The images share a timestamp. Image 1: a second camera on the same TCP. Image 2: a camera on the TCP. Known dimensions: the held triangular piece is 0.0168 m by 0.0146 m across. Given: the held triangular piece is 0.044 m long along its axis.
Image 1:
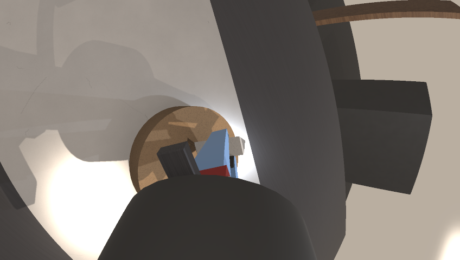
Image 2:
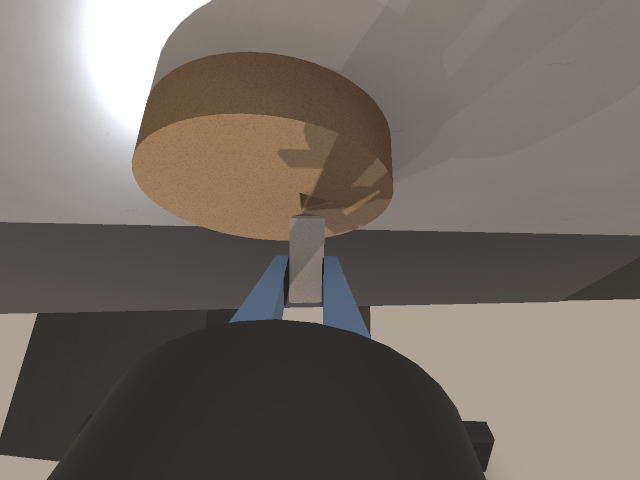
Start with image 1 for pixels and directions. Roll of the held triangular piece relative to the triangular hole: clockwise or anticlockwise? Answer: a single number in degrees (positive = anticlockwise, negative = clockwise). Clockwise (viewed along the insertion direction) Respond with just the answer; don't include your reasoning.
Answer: 20
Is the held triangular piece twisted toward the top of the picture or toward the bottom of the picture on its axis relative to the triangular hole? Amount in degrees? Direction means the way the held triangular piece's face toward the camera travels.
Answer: Down, 20°
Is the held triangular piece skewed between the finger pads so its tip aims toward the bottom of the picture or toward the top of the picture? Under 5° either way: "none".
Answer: none
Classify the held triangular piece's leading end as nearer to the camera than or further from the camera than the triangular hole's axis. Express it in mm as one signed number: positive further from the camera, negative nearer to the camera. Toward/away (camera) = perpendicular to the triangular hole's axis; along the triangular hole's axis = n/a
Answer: 3.3
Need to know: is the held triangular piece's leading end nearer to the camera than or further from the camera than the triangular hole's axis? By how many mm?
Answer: Further, 3.3 mm
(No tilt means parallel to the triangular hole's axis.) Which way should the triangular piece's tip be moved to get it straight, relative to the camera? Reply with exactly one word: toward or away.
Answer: away
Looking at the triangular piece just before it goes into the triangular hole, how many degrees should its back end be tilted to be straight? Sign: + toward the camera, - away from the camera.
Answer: +24°
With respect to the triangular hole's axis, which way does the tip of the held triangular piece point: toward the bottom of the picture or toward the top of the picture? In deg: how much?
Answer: Down, 21°
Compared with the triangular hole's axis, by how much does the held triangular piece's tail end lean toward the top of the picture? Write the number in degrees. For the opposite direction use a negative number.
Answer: 21
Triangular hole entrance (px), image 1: (191, 147)
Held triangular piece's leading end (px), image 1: (197, 149)
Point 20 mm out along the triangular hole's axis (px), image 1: (204, 151)
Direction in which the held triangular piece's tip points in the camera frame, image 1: [-0.95, 0.14, 0.29]
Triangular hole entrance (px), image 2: (311, 202)
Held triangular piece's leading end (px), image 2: (306, 214)
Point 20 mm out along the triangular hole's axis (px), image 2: (309, 240)
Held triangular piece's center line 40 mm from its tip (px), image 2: (304, 292)
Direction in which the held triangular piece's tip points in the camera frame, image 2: [0.03, -0.98, -0.19]
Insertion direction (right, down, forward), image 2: [0.03, -0.94, 0.35]
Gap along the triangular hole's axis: 5.9 mm
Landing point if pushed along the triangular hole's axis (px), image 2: (307, 204)
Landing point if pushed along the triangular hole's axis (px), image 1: (194, 148)
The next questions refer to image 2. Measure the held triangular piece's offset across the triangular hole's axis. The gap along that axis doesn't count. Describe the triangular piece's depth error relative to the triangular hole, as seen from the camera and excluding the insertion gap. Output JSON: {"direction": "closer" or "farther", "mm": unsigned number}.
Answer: {"direction": "farther", "mm": 2.5}
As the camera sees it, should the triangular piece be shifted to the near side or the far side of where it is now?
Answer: the near side
